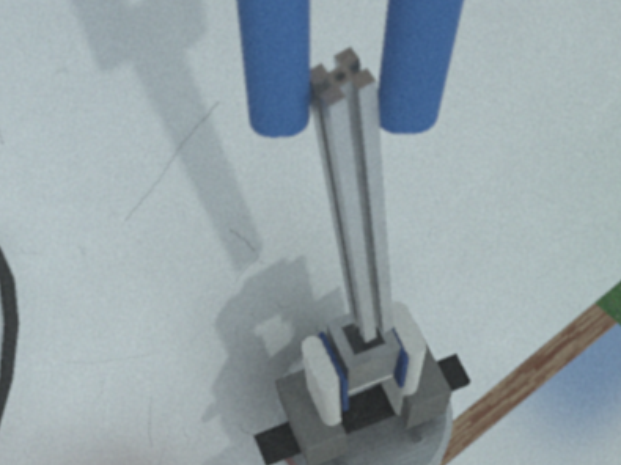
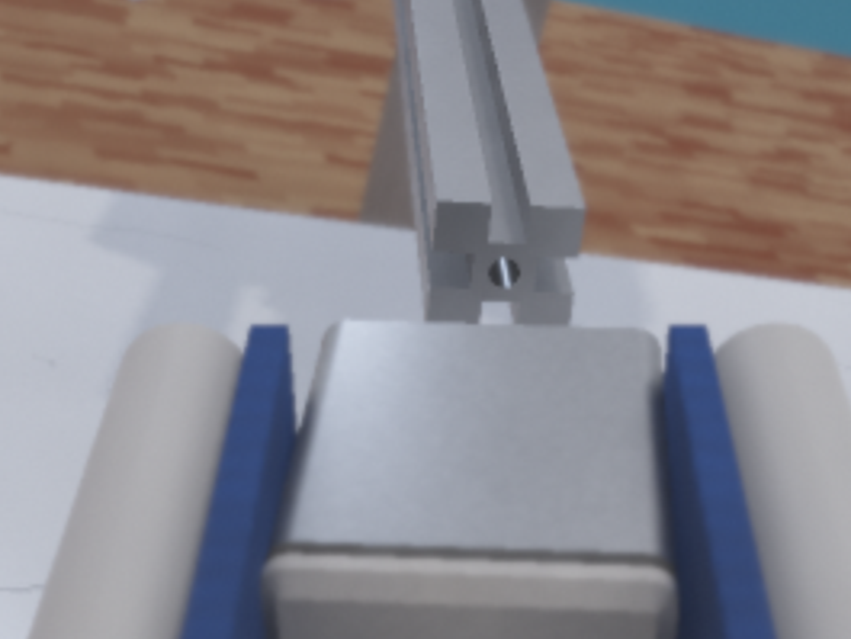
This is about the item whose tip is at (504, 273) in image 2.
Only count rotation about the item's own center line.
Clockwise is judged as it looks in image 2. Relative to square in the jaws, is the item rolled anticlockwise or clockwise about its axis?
Clockwise
